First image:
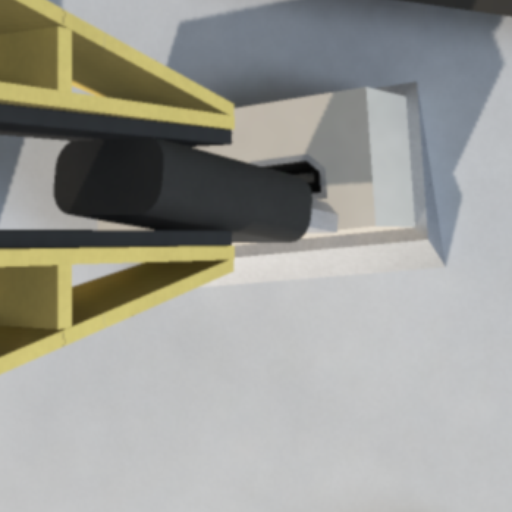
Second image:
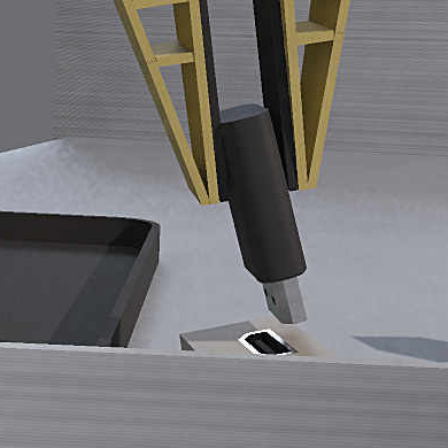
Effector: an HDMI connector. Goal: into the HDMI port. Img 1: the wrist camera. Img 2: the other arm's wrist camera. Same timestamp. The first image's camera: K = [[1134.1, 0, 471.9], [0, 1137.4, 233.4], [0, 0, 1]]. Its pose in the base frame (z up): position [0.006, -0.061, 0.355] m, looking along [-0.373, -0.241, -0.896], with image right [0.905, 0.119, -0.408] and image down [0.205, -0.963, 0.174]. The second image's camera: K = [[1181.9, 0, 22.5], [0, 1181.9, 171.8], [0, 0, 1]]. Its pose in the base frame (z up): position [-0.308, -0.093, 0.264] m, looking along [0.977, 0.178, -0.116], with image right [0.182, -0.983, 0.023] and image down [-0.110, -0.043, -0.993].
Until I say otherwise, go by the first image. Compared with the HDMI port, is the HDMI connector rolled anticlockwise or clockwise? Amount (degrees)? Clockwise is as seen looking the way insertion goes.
5 degrees clockwise
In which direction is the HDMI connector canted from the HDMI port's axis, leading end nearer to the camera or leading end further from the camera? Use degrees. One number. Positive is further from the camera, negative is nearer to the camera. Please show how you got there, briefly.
Leading end at [299, 218]
30 mm back along its center line: [163, 188]
If it were straight, that would be at [165, 213]
The difference has a component of 4.0 px further from the camera
At about 6.21 px/mm, that's 4.0 / 6.21 = 0.6 mm
Its back end leans asin(0.6 / 30) = 1° that way, so its leading end points nearer to the camera
Answer: -1
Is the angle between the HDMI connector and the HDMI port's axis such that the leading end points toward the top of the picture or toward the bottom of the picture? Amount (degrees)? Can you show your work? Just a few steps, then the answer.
Leading end at [299, 218]
30 mm back along its center line: [163, 188]
If it were straight, that would be at [165, 213]
The difference has a component of 24.6 px toward the top of the picture
At about 7.91 px/mm, that's 24.6 / 7.91 = 3.1 mm
Its back end leans asin(3.1 / 30) = 6° that way, so its leading end points toward the bottom of the picture
Answer: 6 degrees down
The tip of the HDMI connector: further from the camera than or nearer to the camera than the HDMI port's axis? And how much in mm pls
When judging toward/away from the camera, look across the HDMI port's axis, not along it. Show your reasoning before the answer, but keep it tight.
The first image: leading end at [299, 218], HDMI port at [280, 180]
The second image: leading end at [286, 314], HDMI port at [265, 343]
Let g be the gap along the axis, d the offset away from the first image's camera, and s the offset downward in the first image
s ≈ 5.5 mm
In the first image it looks -3.3 mm out along the axis: 0.58 g + 0.82 d - 0.02 s = -3.3
In the second image it looks 5.2 mm out along the axis: 0.95 g - 0.3 d + 0.04 s = 5.2
Solving: g = 3.3 mm, d = -6.2 mm
Answer: 6.2 mm nearer
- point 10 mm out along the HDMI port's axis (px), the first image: [241, 177]
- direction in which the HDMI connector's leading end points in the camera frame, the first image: [0.44, 0.11, 0.89]
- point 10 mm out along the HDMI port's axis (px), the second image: [258, 292]
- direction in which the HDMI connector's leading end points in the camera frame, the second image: [0.26, 0.95, 0.15]
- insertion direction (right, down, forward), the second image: [0.16, 0.98, 0.13]
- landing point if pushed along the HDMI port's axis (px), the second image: [288, 330]
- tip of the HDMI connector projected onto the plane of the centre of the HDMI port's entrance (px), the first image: [311, 218]
